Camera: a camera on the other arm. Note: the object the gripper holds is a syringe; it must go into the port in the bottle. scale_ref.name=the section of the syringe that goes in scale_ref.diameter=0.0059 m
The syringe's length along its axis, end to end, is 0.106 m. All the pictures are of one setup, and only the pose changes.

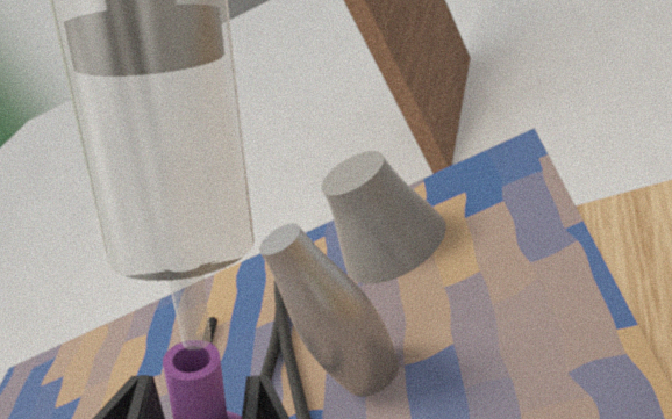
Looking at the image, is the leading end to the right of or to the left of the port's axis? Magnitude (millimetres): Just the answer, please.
1.4 mm right
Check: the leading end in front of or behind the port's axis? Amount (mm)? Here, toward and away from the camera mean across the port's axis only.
0.1 mm behind
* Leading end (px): (196, 341)
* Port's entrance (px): (191, 359)
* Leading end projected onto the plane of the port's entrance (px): (199, 357)
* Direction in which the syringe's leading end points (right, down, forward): [0.06, 0.89, 0.46]

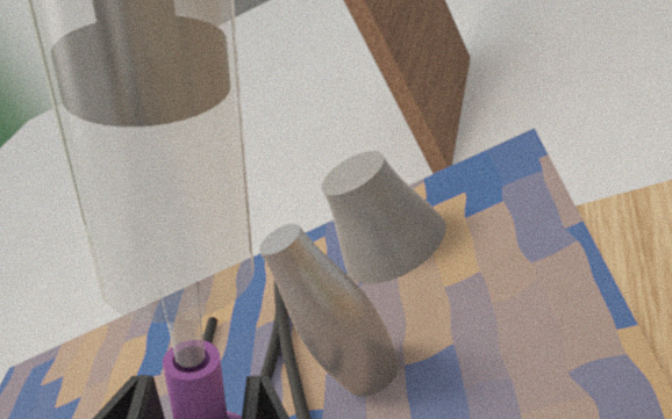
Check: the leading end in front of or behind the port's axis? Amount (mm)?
3.3 mm in front
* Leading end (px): (190, 356)
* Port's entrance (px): (191, 359)
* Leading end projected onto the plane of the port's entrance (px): (192, 372)
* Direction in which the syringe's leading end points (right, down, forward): [0.00, 0.79, 0.61]

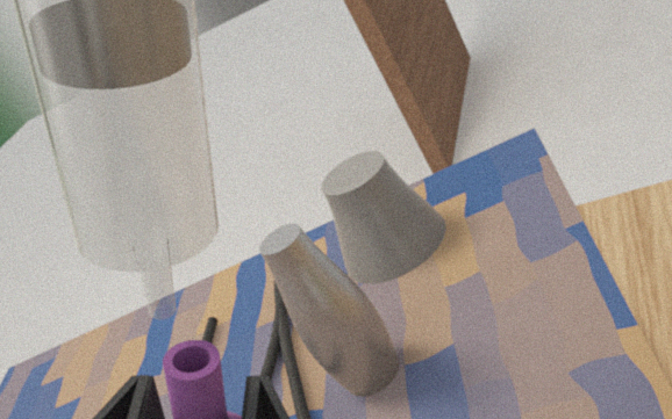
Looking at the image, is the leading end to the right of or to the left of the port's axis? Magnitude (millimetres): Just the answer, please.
3.5 mm left
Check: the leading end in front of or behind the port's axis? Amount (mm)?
11.0 mm behind
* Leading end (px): (162, 311)
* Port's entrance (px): (191, 359)
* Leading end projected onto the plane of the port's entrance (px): (164, 322)
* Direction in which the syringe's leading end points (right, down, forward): [0.00, 0.79, 0.61]

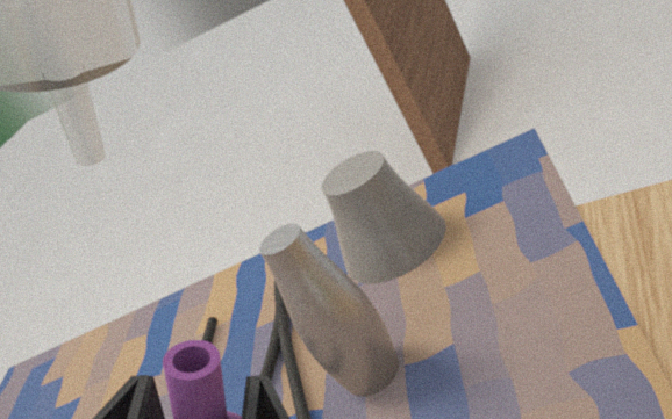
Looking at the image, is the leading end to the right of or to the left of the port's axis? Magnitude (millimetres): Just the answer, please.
9.8 mm left
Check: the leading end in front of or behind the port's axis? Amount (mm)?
15.7 mm behind
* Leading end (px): (90, 157)
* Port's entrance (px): (191, 359)
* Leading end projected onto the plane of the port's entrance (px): (125, 313)
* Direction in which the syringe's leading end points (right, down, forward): [0.04, 0.74, 0.68]

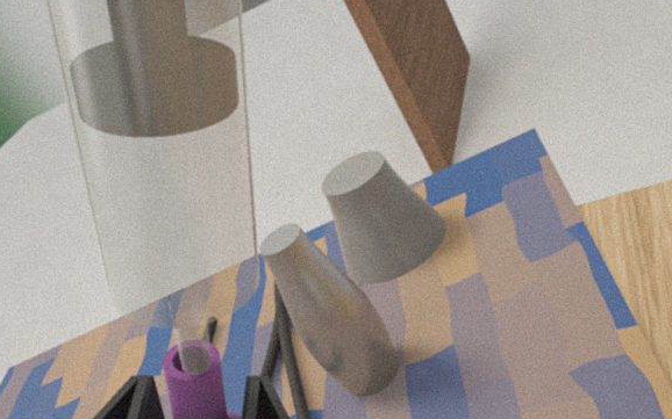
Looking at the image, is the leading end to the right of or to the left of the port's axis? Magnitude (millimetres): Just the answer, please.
0.7 mm right
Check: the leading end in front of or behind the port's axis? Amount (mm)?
2.0 mm in front
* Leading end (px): (196, 365)
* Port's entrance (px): (191, 359)
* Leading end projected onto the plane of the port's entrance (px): (196, 366)
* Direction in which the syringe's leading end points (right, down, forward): [0.00, 0.82, 0.58]

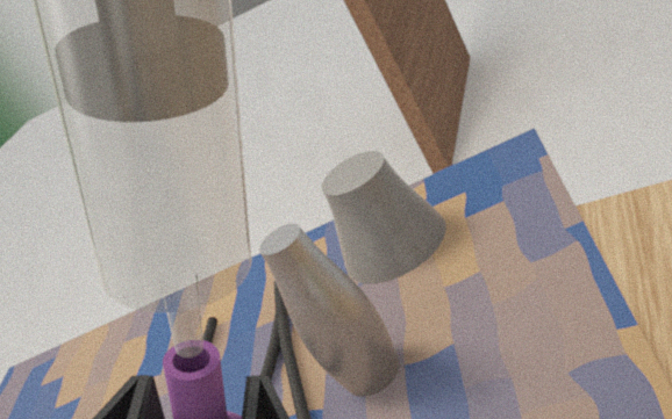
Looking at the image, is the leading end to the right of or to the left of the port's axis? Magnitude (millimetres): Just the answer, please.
0.0 mm
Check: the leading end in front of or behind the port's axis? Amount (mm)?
0.0 mm
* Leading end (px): (189, 347)
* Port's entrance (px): (191, 359)
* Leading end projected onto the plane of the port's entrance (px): (191, 359)
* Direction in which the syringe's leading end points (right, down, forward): [0.00, 0.79, 0.61]
